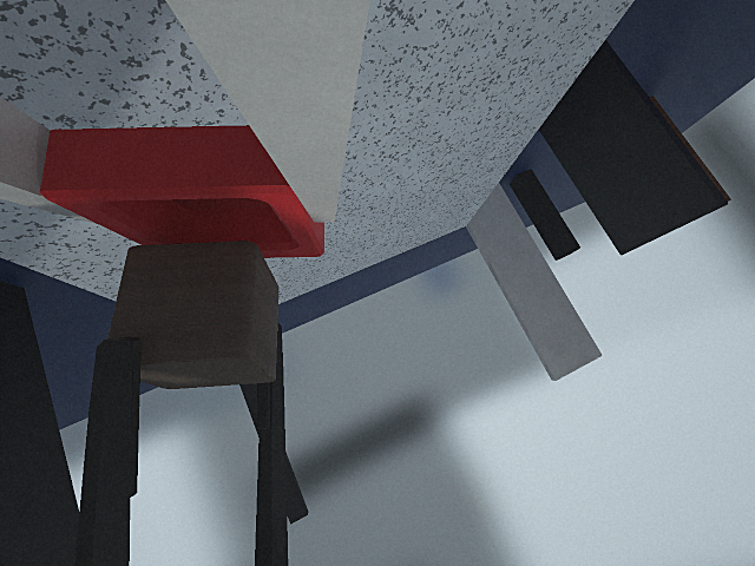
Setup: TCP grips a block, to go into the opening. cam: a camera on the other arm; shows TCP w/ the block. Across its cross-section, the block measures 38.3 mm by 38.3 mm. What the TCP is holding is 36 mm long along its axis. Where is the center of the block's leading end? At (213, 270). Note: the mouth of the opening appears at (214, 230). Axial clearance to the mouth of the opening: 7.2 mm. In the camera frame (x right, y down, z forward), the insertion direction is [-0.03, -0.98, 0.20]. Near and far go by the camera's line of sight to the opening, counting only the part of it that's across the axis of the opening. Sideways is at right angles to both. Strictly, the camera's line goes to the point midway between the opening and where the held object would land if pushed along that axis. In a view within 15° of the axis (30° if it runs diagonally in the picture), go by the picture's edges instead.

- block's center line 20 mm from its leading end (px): (206, 326)
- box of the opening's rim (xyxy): [96, 201, 295, 251]
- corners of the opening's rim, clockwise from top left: (96, 204), (261, 201), (295, 248), (181, 251)
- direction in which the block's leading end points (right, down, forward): [-0.08, -0.91, 0.41]
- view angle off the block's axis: 64°
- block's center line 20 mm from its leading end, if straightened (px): (209, 329)
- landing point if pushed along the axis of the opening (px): (214, 250)
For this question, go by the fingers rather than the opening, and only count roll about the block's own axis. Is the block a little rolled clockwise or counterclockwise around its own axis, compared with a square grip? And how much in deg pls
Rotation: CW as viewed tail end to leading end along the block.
29° clockwise
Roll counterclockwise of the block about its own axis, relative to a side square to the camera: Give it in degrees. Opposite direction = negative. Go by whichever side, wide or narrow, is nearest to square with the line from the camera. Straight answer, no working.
23
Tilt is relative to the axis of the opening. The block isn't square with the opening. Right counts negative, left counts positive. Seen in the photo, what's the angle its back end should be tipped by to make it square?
-3°
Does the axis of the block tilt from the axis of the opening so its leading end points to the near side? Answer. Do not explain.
no
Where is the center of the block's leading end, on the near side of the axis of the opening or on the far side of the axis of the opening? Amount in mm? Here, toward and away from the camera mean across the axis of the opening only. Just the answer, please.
22 mm to the far side
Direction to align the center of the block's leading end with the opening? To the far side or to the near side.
near side
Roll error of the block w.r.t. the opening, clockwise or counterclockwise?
clockwise
